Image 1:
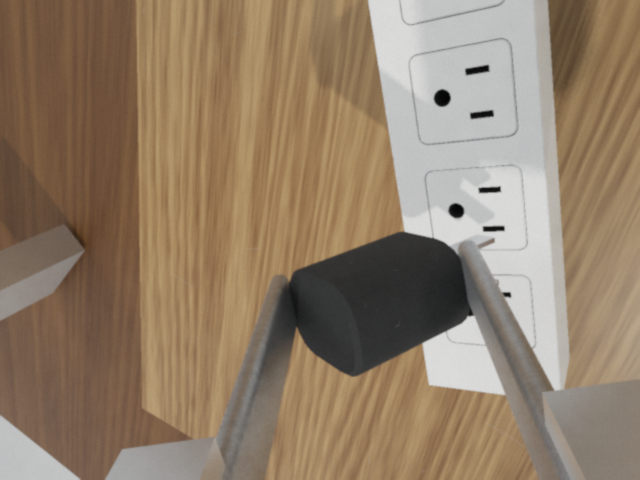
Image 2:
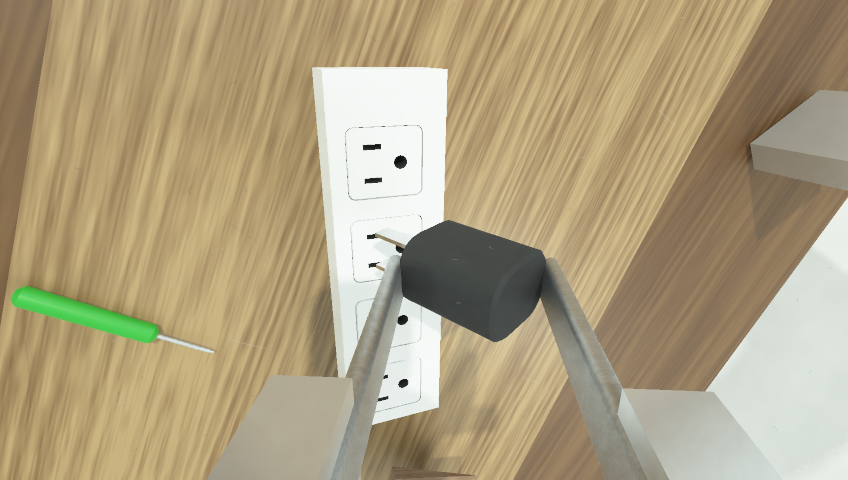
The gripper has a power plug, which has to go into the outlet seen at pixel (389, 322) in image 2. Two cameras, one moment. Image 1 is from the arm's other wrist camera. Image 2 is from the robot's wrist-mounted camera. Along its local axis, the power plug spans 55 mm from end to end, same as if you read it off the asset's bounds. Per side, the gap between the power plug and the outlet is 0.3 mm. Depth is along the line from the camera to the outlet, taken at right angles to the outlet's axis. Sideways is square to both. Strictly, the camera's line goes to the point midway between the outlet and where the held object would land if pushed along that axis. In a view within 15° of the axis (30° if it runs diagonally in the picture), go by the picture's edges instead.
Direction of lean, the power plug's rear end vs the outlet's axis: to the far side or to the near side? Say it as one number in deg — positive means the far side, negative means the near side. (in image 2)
+16
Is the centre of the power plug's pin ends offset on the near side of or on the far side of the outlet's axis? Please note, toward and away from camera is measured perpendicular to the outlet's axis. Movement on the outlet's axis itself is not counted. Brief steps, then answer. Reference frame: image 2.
Image 2: leading end at (390, 242), outlet at (389, 322)
Image 1: leading end at (475, 255), outlet at (461, 95)
Let g be the gap along the axis, d the offset away from image 2's camera, and s the offset to the right in image 2
s ≈ 16.6 mm
In image 2 it looks -25.7 mm out along the axis: 0.59 g + 0.8 d - 0.06 s = -25.7
In image 1 it looks 42.1 mm across the axis (down is positive): -1.0 d + 0.02 s = 42.1
Solving: g = 14.8 mm, d = -41.8 mm
=> near side
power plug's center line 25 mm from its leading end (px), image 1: (410, 283)
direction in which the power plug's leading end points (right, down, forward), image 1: [0.84, -0.29, 0.45]
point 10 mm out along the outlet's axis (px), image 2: (396, 335)
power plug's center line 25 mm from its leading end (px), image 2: (443, 264)
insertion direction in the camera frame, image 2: [-0.34, -0.37, 0.87]
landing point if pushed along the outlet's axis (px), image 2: (380, 229)
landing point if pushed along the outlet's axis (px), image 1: (486, 237)
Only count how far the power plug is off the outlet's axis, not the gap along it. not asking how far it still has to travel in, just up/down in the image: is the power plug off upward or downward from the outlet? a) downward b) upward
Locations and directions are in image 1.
a
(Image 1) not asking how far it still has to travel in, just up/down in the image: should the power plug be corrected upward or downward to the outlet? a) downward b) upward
b
